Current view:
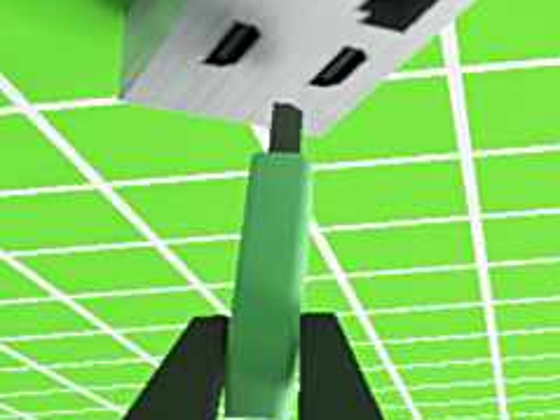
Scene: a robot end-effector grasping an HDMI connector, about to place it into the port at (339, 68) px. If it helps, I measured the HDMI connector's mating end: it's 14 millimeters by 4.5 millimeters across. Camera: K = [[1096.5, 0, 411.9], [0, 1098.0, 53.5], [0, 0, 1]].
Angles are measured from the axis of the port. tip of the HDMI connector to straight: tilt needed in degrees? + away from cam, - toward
-3°

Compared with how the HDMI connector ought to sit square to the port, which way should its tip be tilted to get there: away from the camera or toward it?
Toward it

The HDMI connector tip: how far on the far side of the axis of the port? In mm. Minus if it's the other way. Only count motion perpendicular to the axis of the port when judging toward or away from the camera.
-2.3

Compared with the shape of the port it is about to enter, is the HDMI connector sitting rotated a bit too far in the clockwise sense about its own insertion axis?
No

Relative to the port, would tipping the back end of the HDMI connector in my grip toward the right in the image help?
Yes

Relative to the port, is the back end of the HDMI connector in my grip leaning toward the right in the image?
No
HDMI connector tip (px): (289, 124)
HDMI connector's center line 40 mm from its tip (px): (260, 384)
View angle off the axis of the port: 63 degrees
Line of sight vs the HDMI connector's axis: 63 degrees
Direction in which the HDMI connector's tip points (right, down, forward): [0.04, -0.85, 0.52]
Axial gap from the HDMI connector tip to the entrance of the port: 10.8 mm
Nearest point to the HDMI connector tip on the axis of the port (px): (340, 129)
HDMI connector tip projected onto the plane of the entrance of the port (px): (289, 62)
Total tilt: 6 degrees
